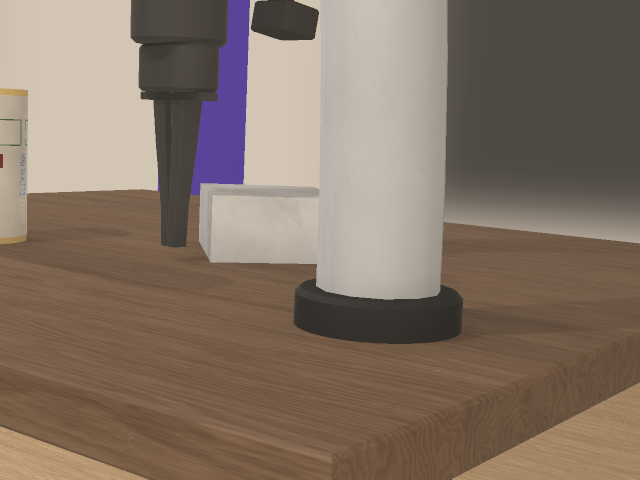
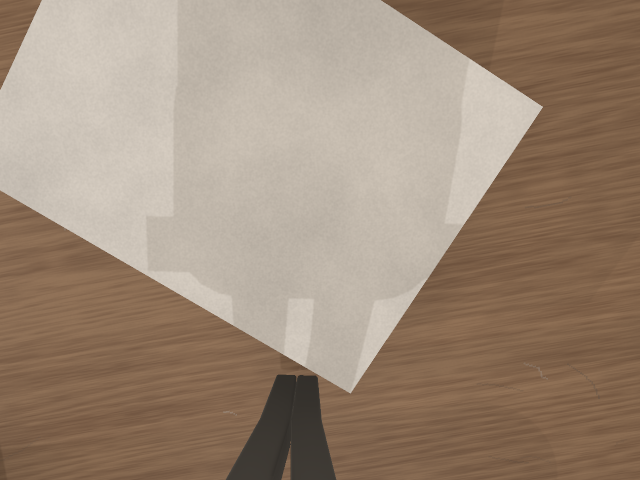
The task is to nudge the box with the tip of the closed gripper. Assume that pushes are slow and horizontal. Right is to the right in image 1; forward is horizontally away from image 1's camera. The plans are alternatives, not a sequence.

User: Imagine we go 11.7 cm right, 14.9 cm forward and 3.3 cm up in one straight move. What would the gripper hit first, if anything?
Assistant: The box

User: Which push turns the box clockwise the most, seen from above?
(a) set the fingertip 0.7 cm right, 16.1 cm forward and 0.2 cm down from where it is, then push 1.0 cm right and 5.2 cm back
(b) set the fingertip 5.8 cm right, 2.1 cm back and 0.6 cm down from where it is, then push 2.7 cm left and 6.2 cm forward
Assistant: (b)

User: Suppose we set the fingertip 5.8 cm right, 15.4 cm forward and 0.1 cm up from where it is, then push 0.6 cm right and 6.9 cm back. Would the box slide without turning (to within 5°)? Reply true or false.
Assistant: true

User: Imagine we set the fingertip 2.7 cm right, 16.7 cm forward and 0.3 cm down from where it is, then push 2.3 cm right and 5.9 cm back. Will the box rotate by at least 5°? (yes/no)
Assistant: no

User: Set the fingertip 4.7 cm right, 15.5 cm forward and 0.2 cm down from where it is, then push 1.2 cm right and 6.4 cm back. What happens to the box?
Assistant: It slides along with almost no turn.

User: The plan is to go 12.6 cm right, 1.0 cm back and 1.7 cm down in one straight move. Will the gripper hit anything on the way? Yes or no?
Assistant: Yes

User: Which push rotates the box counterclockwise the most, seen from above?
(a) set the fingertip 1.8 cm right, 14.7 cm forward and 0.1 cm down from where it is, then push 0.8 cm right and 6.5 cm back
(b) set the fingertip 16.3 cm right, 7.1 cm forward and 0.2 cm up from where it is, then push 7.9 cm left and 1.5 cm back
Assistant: (a)
